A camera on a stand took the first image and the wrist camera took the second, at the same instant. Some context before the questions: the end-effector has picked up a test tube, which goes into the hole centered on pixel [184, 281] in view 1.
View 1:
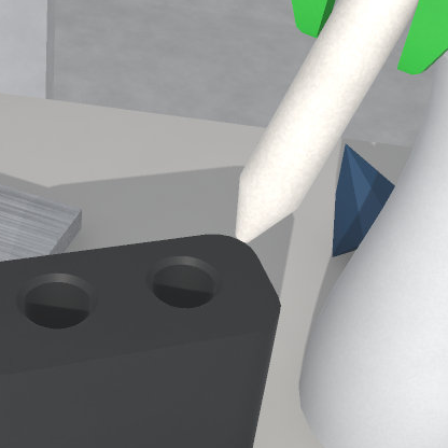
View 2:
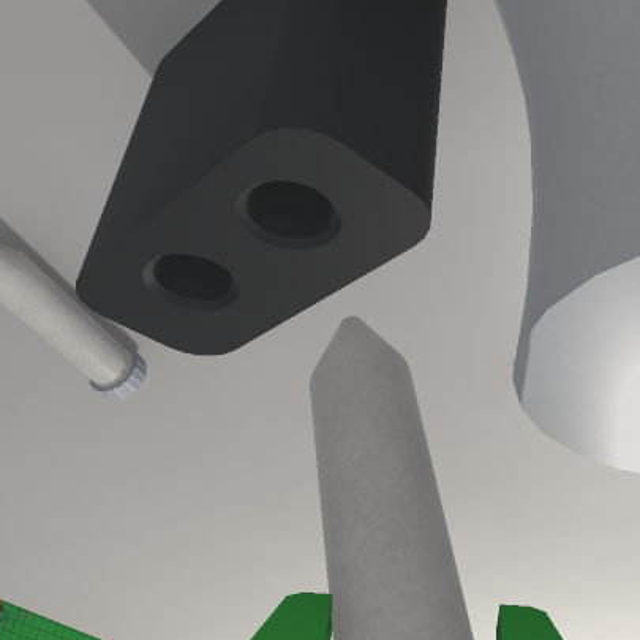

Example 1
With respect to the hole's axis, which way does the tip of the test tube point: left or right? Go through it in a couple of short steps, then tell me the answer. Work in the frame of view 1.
Tip at (242, 237)
50 mm back along its center line: (359, 35)
If it were straight, that would be at (276, 31)
The difference has a component of 86.6 px right
At about 5.29 px/mm, that's 86.6 / 5.29 = 16.4 mm
Its tail end leans asin(16.4 / 50) = 19° that way, so its tip points left
Answer: Left
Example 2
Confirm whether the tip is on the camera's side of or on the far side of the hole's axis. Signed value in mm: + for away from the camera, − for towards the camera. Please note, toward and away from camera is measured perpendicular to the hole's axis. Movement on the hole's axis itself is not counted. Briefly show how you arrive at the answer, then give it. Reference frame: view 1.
View 1: tip at (242, 237), hole at (184, 281)
View 2: tip at (351, 325), hole at (288, 216)
Let g be the gap along the axis, d the offset away from view 1's camera, and s the offset to the right in view 1
s ≈ 11.1 mm
In view 1 it looks 10.6 mm out along the axis: 0.74 g + 0.68 d - 0.02 s = 10.6
In view 2 it looks 13.8 mm out along the axis: 0.78 g - 0.5 d - 0.36 s = 13.8
Solving: g = 19.4 mm, d = -5.3 mm
Answer: -5.3
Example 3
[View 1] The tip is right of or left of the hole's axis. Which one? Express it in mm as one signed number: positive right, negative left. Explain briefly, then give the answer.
Tip at (242, 237), hole at (184, 281)
Gap along the axis ≈ 19.4 mm
Pushed straight in, it lands at (231, 304)
Its miss has a component of 50.1 px right
Scale that way ≈ 4.51 px/mm
Offset = 50.1 / 4.51 = 11.1 mm
Answer: 11.1
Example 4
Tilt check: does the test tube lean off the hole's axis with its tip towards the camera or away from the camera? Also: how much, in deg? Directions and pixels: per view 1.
Towards, 13°
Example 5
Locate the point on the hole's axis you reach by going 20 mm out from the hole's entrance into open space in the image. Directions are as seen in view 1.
(192, 212)
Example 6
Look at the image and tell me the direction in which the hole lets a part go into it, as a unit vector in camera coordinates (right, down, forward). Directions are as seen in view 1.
[-0.18, 0.76, 0.62]
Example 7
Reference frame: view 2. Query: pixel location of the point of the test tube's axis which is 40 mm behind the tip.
(388, 551)
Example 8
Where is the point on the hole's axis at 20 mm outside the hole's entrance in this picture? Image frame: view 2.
(267, 321)
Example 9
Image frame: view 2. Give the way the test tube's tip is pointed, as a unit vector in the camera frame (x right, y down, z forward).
[-0.19, -0.53, 0.82]
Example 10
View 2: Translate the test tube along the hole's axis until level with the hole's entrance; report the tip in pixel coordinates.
(365, 223)
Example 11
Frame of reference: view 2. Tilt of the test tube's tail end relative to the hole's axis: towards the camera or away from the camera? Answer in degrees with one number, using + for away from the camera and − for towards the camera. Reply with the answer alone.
-21
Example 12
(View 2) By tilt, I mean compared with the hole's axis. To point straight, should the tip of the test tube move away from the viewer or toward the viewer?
toward
